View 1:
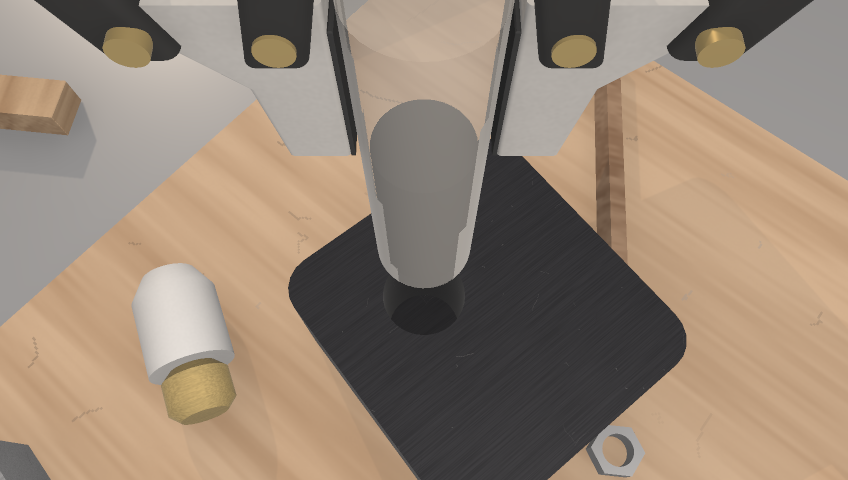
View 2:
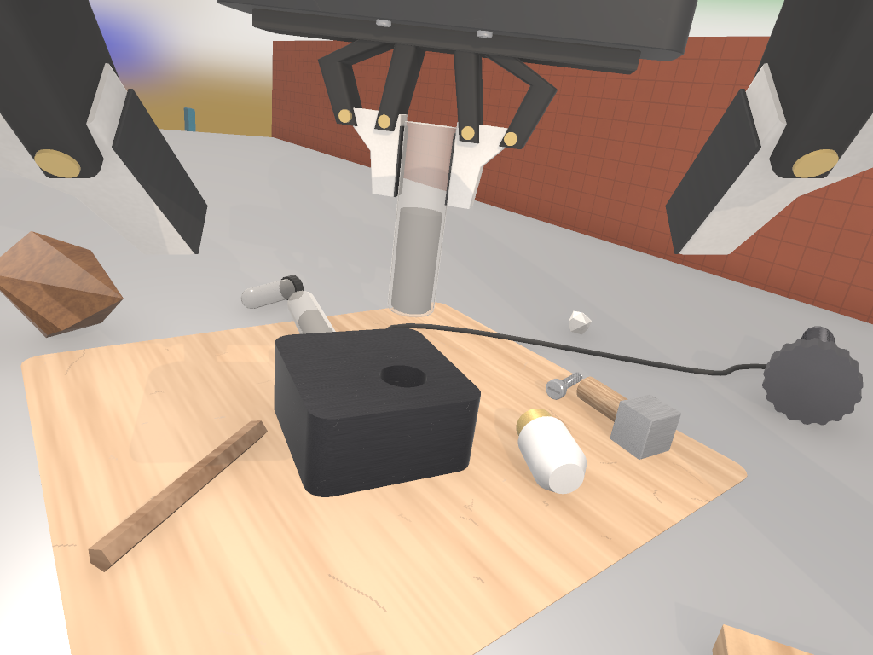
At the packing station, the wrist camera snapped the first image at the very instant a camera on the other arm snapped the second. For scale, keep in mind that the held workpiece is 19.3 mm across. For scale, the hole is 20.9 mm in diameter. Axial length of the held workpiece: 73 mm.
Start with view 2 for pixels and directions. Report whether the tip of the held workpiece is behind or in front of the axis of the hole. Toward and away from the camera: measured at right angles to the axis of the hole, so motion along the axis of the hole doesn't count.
In front
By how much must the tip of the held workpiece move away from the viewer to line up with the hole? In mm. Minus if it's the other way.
1
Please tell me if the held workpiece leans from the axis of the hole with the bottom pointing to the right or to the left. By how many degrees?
0°
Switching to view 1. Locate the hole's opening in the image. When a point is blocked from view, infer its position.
[423, 294]
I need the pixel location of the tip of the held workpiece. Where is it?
[424, 245]
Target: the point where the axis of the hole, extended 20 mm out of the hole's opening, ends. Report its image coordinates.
[423, 267]
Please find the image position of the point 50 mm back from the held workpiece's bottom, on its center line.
[423, 109]
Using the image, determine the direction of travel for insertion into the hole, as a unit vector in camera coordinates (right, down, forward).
[0.00, 0.38, 0.92]
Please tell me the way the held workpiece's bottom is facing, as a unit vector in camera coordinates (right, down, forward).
[0.00, 0.39, 0.92]
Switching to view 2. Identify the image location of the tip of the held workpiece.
[410, 309]
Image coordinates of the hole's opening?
[403, 375]
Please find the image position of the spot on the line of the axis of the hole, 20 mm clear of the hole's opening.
[408, 333]
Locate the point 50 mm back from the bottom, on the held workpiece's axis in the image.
[424, 187]
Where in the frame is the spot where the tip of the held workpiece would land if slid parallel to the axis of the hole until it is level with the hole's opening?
[403, 376]
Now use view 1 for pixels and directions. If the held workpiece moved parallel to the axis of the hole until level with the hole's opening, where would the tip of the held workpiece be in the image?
[424, 292]
